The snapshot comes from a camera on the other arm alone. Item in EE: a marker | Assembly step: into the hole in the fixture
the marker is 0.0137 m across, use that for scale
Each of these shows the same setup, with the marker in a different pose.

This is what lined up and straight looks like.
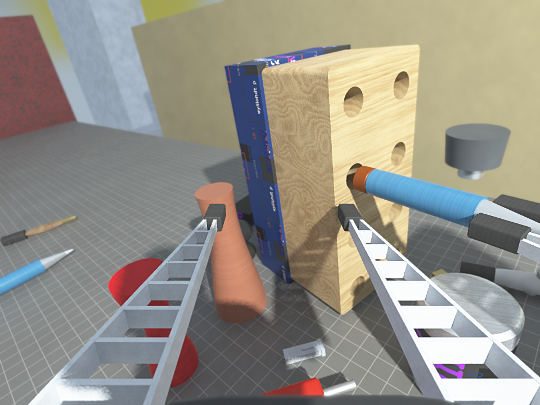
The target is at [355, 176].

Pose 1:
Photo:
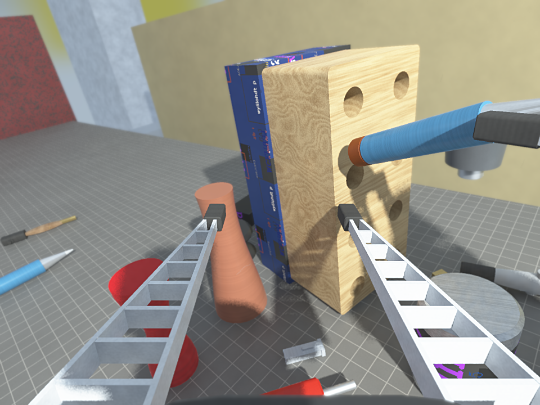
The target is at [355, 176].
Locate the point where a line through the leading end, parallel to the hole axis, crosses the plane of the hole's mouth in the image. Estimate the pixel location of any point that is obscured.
[342, 149]
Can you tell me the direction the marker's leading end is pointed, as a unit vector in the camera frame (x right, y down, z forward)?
[-0.48, 0.03, 0.87]
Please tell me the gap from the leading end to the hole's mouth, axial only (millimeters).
9.2 mm

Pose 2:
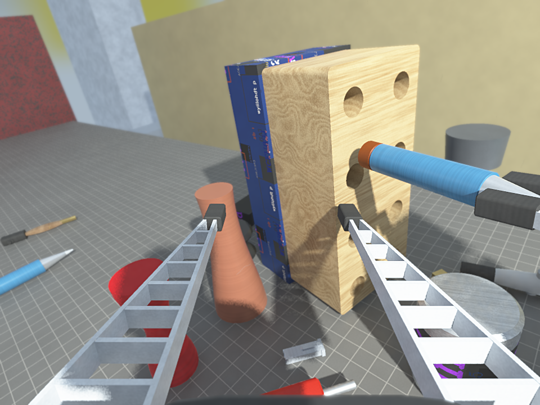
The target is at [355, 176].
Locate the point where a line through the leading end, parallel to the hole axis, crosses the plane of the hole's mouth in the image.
[354, 151]
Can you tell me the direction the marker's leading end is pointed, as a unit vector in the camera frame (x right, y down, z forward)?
[-0.49, -0.34, 0.80]
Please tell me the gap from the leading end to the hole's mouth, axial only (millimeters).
8.0 mm
